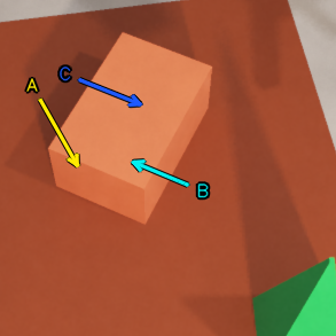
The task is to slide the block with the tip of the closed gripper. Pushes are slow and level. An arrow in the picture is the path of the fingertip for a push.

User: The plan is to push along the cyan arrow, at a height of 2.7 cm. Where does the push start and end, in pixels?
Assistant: From (187, 184) to (133, 162)

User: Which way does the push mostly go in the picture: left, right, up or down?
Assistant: left

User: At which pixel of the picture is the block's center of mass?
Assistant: (133, 126)

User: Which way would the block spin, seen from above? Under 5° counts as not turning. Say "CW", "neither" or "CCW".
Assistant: CW
